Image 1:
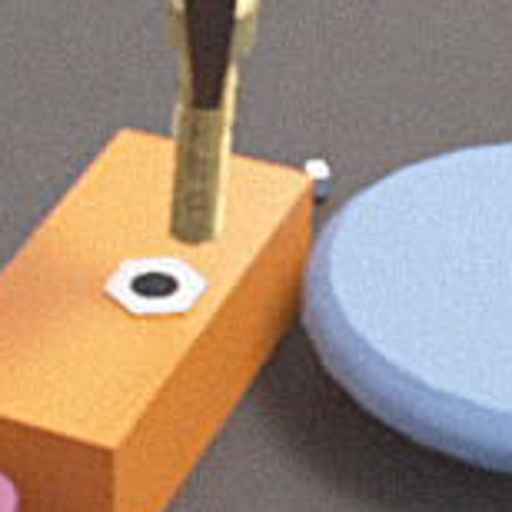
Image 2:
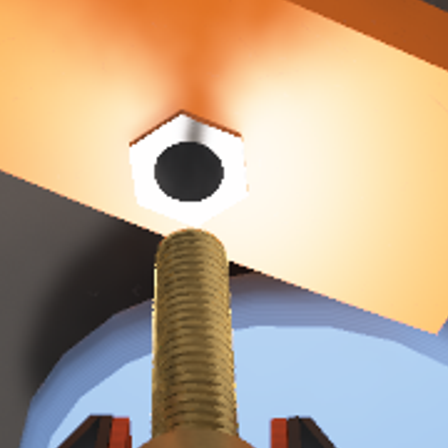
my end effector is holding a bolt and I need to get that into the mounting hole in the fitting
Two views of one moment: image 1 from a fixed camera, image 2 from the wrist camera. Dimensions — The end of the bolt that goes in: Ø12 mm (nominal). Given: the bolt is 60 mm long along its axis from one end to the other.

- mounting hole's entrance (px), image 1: (154, 285)
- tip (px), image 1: (192, 234)
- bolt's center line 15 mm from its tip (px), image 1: (197, 176)
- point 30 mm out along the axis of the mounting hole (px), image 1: (156, 174)
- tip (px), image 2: (191, 255)
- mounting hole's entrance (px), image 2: (188, 172)
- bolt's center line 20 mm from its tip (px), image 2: (192, 334)
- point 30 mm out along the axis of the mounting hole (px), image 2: (181, 271)
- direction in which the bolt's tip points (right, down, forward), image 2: [-0.06, -0.41, 0.91]
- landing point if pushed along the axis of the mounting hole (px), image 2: (193, 212)
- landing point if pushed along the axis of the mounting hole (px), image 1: (191, 283)

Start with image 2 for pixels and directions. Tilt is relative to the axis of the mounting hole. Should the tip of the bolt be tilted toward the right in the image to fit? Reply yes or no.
yes

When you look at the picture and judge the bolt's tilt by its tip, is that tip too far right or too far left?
The tip is too far left.

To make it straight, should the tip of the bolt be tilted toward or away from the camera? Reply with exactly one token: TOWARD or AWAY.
AWAY

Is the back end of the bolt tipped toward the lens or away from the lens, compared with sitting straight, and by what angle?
Away from the lens, 3°

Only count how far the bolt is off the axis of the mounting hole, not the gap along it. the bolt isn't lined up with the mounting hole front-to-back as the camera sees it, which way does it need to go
forward, toward the camera

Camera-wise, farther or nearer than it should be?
Farther
